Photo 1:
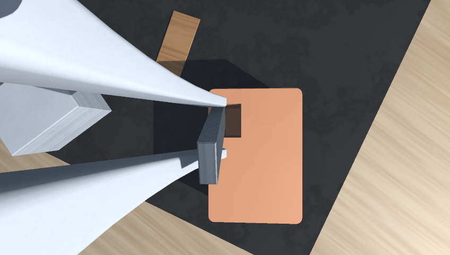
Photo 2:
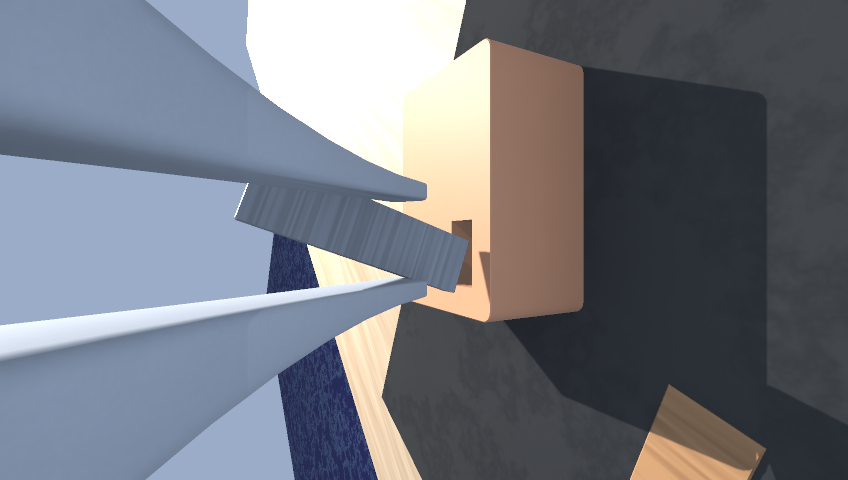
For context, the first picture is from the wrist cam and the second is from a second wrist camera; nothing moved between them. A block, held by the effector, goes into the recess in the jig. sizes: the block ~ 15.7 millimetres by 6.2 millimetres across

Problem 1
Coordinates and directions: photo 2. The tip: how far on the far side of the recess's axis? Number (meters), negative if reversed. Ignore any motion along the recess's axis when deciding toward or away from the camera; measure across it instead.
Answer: -0.007
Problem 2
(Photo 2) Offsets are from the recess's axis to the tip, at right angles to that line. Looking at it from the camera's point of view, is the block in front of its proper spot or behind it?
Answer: front
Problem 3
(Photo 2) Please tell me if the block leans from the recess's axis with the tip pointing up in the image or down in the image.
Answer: down
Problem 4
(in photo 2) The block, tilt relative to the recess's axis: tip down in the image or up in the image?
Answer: down
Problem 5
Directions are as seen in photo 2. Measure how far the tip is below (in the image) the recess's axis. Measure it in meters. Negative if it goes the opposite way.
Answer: 0.004
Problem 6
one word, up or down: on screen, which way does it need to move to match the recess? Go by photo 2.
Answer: up
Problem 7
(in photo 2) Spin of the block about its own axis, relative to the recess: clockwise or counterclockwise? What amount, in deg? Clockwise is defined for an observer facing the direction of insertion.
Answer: 0°
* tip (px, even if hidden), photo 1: (219, 114)
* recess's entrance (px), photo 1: (231, 120)
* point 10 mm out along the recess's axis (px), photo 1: (231, 120)
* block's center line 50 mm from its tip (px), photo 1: (210, 150)
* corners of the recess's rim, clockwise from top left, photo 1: (222, 103), (241, 103), (241, 137), (222, 137)
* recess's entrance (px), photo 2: (461, 253)
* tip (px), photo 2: (456, 266)
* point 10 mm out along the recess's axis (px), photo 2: (434, 253)
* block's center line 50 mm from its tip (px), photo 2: (291, 203)
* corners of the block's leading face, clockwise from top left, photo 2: (458, 242), (468, 242), (454, 291), (444, 289)
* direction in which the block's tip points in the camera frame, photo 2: [0.83, 0.33, 0.45]
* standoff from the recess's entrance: 0.006 m
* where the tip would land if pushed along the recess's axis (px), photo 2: (474, 265)
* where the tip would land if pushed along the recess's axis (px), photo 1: (220, 114)
